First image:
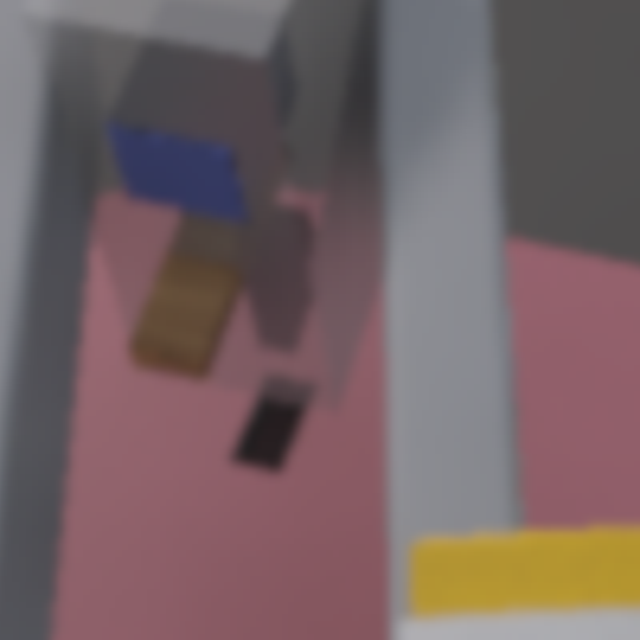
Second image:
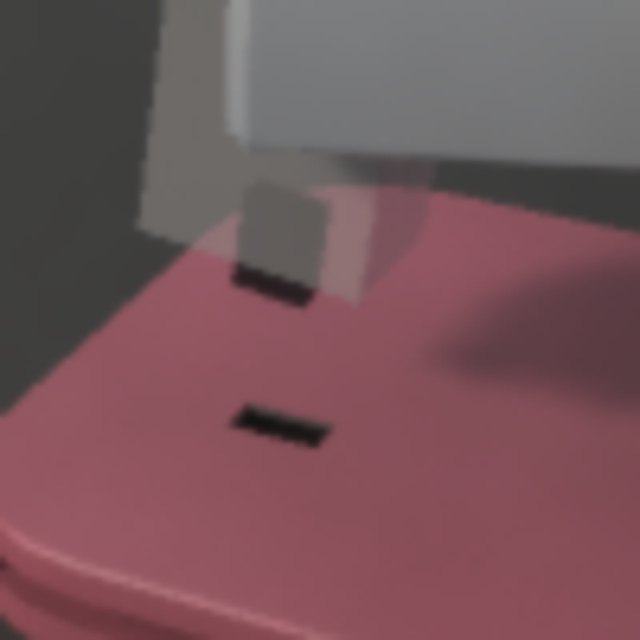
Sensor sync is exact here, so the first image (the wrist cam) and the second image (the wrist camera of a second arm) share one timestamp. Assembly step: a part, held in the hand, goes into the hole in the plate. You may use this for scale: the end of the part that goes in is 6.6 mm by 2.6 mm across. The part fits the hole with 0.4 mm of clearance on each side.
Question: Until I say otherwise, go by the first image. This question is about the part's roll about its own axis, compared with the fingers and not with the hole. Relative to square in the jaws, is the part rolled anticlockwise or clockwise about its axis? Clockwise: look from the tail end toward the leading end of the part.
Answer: Clockwise
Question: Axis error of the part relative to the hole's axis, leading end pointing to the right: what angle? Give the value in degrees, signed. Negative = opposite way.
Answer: 3.2
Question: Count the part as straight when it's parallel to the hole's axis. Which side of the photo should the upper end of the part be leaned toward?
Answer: The right.
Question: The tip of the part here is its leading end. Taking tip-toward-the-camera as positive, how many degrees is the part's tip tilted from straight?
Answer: -6.0 degrees
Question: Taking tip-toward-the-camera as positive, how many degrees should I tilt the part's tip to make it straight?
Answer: 6.0 degrees
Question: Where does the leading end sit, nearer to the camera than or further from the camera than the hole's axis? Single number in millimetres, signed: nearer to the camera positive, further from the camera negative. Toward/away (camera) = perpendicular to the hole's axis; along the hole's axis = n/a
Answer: -1
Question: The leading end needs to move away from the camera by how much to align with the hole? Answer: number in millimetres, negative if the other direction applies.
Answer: -1
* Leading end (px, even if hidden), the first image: [292, 313]
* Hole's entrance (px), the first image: [273, 422]
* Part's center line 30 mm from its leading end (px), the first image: [234, 52]
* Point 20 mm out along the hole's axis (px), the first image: [251, 248]
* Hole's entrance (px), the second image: [281, 425]
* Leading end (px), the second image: [273, 290]
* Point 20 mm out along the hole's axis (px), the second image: [286, 206]
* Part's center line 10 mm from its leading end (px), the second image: [289, 183]
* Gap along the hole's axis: 11 mm
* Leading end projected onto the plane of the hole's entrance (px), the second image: [271, 411]
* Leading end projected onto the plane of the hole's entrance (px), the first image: [302, 408]
